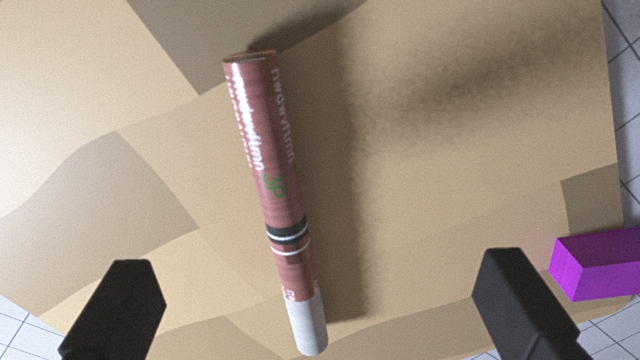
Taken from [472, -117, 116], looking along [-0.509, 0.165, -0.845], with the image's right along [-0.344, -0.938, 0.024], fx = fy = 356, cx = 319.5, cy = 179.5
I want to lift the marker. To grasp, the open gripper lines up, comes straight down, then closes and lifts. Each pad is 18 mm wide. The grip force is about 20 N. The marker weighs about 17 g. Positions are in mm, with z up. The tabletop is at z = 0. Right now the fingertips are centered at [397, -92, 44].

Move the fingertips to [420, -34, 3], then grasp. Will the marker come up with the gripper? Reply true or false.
false
